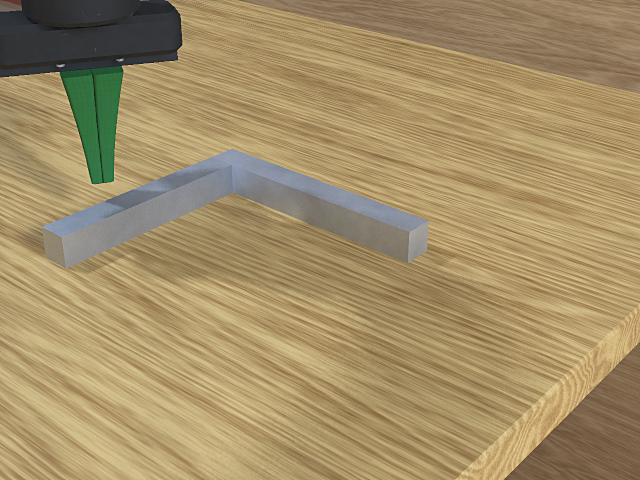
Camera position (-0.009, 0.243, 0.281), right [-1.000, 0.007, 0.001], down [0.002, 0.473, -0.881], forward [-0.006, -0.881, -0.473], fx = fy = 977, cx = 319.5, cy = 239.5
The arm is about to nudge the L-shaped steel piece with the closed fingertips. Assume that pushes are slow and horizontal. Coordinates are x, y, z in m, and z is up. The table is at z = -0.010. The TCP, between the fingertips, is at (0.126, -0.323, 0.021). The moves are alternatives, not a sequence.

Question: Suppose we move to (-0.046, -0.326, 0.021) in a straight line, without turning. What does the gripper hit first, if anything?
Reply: Nothing

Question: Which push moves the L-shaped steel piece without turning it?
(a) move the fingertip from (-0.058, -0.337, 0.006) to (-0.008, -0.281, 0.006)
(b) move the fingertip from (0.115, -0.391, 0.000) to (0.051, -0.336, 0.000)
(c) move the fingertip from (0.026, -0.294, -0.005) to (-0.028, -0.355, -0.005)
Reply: (b)

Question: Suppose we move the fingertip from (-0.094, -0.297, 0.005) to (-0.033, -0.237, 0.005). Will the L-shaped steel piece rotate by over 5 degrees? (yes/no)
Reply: yes

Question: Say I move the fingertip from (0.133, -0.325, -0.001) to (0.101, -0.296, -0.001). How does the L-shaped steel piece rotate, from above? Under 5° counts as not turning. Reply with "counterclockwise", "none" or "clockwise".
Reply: counterclockwise

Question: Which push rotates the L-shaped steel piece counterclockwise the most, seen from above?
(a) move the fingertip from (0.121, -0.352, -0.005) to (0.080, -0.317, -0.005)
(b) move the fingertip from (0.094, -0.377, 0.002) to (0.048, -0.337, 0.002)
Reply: (a)
